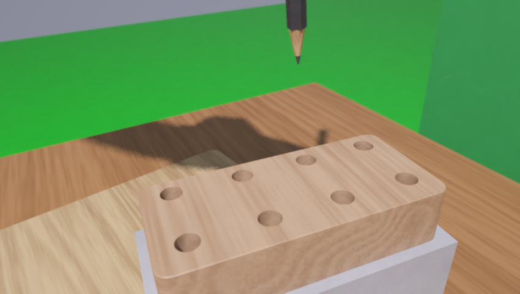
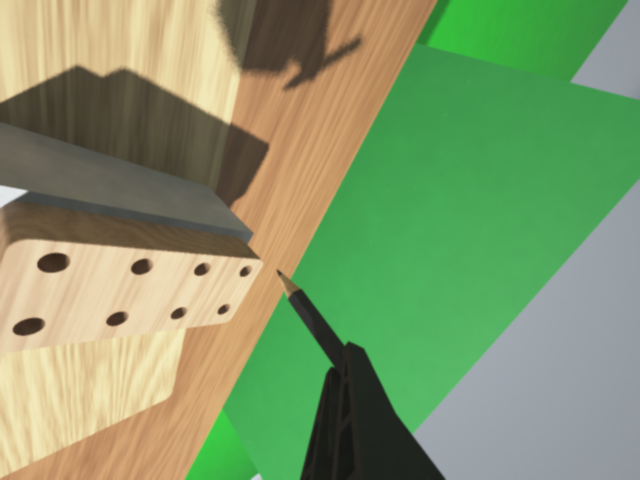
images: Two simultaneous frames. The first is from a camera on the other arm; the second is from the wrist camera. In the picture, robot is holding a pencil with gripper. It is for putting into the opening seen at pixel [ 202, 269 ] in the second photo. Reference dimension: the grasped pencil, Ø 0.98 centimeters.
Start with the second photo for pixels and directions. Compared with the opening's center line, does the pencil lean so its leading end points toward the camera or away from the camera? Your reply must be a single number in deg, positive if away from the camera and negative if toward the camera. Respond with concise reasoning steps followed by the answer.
If it were straight, the pencil would be seen about 57° from end-on
It's seen about 54° from end-on
Its tail end leans 57 - 54 = 3° toward the camera, so its leading end points away from the camera
Final answer: 3
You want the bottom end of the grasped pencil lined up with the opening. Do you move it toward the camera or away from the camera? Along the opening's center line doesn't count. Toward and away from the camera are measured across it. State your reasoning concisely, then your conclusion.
The second photo: leading end at (277, 270), opening at (202, 269)
The first photo: leading end at (298, 63), opening at (306, 159)
Let g be the gap along the axis, d the offset away from the second photo's camera, and s the offset to the right in the second photo
s ≈ 30.2 mm
In the second photo it looks 21.6 mm out along the axis: 0.74 g + 0.66 d - 0.07 s = 21.6
In the first photo it looks -5.2 mm across the axis (right is positive): 1.0 d + 0.09 s = -5.2
Solving: g = 39.1 mm, d = -7.9 mm
Final answer: Away
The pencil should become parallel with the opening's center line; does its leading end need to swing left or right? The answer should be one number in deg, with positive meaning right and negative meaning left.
-6
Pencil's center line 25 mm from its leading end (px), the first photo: (296, 15)
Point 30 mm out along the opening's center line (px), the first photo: (307, 104)
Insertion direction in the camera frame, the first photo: [0.04, 0.87, 0.49]
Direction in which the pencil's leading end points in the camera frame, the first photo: [0.09, 0.81, 0.58]
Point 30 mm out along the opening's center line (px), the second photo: (227, 303)
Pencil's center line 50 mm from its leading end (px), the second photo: (333, 347)
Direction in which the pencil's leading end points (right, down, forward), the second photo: [-0.56, -0.60, 0.57]
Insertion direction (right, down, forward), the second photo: [-0.65, -0.55, 0.52]
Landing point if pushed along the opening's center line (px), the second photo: (238, 229)
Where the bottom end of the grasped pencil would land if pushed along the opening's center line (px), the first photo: (297, 131)
